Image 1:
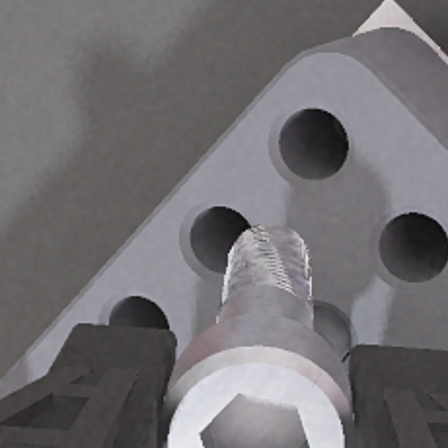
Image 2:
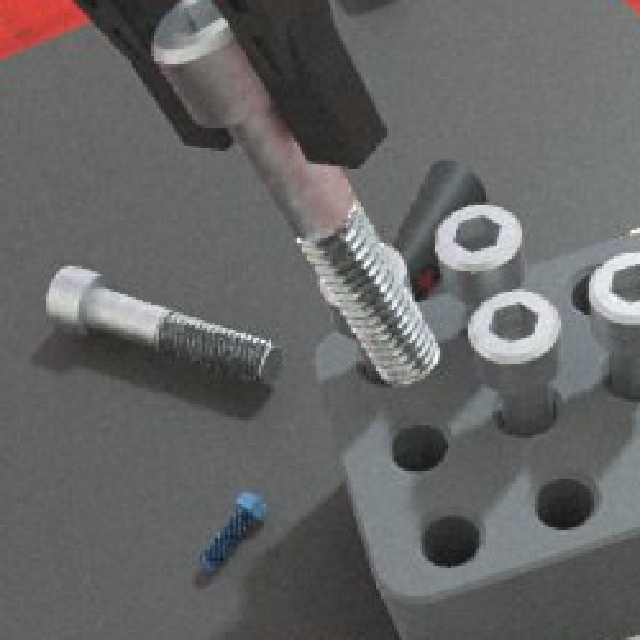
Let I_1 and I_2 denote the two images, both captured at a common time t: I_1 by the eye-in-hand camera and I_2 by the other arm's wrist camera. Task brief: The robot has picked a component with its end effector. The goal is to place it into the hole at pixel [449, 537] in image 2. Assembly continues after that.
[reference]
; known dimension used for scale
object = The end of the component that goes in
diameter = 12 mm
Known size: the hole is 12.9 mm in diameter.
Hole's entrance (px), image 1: (311, 145)
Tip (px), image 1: (270, 261)
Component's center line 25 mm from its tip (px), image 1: (266, 311)
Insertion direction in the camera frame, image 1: [0.27, -0.29, 0.92]
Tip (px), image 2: (411, 363)
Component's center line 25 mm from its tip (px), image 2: (347, 255)
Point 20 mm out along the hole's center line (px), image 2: (433, 485)
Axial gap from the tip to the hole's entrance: 42.8 mm
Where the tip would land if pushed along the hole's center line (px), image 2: (448, 491)
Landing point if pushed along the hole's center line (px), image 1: (343, 202)
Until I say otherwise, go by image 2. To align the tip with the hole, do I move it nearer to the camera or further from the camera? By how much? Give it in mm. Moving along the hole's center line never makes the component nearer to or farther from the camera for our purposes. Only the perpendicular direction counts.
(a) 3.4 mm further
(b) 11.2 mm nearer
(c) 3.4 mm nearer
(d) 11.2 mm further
b
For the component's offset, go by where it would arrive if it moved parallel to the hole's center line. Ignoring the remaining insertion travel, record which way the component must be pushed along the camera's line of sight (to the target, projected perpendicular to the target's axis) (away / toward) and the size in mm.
Toward, 11.2 mm
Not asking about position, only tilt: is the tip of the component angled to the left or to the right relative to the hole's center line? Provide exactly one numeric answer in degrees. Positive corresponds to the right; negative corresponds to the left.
12
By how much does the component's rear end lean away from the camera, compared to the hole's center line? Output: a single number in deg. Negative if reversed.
12
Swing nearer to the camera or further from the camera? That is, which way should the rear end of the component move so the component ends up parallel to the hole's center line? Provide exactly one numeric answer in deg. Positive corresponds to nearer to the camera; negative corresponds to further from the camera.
12
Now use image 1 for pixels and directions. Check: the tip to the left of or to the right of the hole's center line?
Right
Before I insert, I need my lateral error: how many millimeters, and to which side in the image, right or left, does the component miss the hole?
6.0 mm, right
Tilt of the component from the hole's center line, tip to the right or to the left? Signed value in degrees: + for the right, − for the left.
-17
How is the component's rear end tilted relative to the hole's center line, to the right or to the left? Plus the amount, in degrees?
Right, 17°
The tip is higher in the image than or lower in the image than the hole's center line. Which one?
Lower
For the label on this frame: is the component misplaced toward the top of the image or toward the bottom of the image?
Bottom
